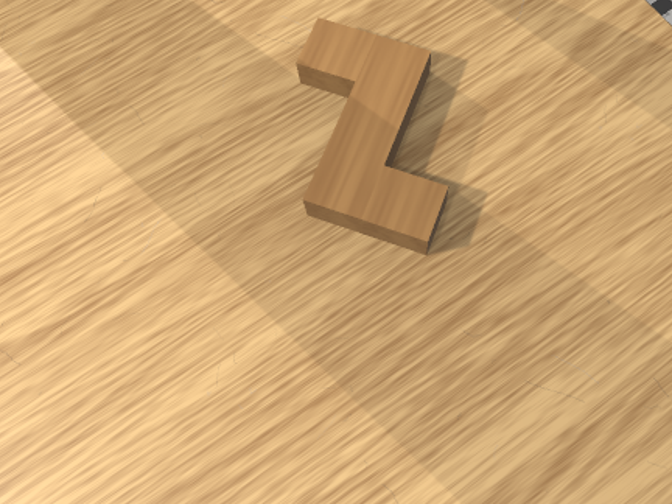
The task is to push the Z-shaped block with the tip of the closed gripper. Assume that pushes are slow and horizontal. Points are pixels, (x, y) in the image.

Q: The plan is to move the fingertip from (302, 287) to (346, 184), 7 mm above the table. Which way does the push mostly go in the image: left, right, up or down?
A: up

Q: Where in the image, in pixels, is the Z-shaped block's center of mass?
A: (370, 131)

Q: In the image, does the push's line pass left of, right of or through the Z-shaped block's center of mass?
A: Through it

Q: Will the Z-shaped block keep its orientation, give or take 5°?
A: Yes.
